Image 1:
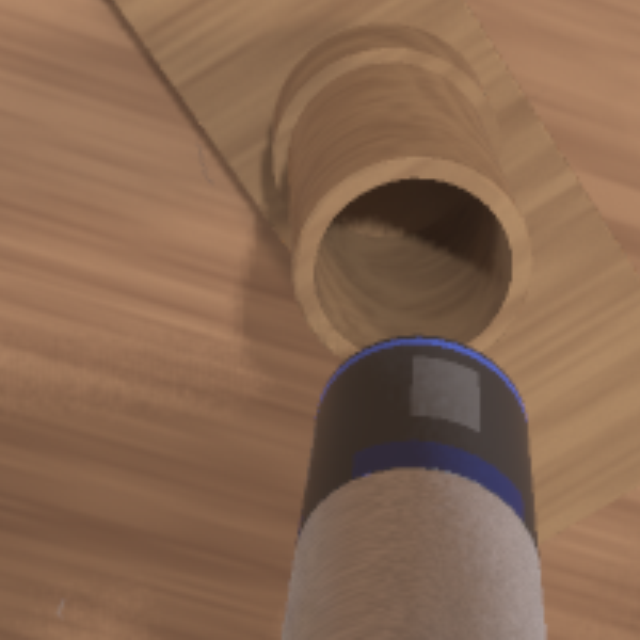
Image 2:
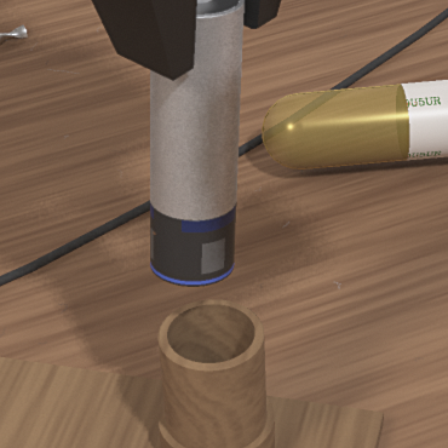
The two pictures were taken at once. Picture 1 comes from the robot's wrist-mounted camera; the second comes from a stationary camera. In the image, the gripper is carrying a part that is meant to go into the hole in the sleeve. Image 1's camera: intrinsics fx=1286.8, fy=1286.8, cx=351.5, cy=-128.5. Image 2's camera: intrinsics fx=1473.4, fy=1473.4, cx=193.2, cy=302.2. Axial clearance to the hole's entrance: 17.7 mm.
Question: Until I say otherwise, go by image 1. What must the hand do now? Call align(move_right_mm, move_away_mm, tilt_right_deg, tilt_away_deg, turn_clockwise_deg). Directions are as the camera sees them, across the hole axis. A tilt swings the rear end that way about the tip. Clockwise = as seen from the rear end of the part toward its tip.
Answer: align(2.5, -6.5, 8, -1, 0)
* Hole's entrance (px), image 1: [413, 271]
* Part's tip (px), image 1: [421, 425]
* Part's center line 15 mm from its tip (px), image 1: [417, 538]
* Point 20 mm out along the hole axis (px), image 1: [437, 376]
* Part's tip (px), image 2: [191, 265]
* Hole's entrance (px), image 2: [211, 333]
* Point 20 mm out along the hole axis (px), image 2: [207, 272]
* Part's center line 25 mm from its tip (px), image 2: [193, 176]
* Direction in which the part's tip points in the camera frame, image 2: [-0.02, 0.84, 0.55]
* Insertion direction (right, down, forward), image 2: [0.05, 0.76, 0.65]
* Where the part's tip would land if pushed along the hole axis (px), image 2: [195, 318]
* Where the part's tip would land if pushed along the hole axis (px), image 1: [402, 327]
